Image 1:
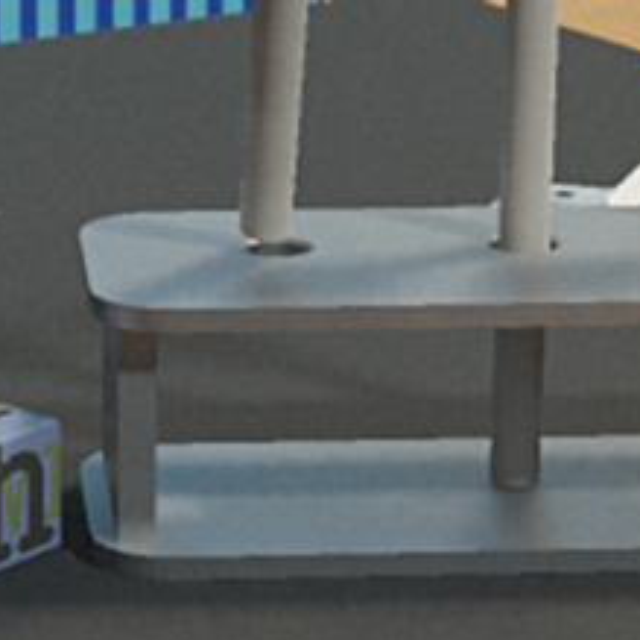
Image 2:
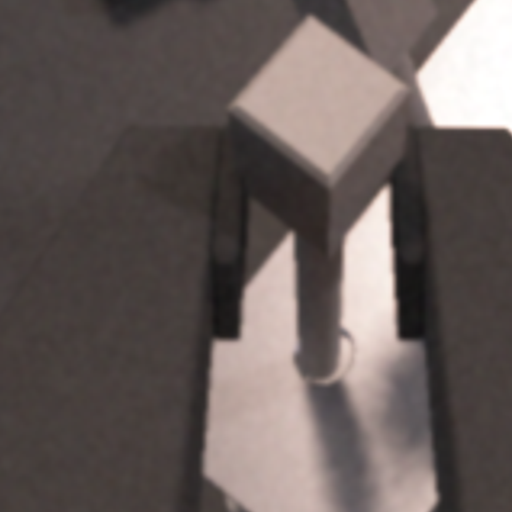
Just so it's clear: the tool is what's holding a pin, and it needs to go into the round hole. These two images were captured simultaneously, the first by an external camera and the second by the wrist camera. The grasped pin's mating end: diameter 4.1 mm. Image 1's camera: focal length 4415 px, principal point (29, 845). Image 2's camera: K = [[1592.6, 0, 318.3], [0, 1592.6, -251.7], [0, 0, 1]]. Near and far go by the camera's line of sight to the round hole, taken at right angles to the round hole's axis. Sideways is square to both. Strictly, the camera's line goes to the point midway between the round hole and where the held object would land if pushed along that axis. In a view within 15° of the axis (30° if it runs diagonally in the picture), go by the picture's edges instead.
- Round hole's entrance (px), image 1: (276, 246)
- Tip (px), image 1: (264, 228)
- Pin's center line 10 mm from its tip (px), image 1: (272, 118)
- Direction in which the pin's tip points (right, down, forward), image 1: [-0.03, 0.76, 0.65]
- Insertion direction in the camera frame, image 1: [0.01, 0.92, 0.38]
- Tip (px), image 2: (319, 359)
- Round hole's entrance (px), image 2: (324, 353)
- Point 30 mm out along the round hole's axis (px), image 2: (233, 199)
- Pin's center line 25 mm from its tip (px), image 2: (319, 281)
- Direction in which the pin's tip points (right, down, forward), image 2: [0.00, 0.57, 0.82]
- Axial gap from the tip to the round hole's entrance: 1.7 mm
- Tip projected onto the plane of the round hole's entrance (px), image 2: (323, 367)
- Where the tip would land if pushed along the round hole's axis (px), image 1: (264, 249)

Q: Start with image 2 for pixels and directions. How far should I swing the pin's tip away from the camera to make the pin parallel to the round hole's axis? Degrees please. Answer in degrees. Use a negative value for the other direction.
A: -17

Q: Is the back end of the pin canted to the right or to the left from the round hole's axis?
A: Right

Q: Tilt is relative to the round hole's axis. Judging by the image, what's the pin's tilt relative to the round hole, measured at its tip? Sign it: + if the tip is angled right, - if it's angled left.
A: -8°

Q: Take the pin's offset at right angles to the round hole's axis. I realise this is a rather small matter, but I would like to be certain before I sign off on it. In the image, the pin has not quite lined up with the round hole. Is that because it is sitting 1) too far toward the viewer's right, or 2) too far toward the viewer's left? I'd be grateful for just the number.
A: 2

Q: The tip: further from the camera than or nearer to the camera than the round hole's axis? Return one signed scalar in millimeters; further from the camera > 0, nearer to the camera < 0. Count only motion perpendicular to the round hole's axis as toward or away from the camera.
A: -1.2

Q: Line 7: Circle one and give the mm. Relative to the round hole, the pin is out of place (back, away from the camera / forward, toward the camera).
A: Forward, toward the camera, 1.2 mm
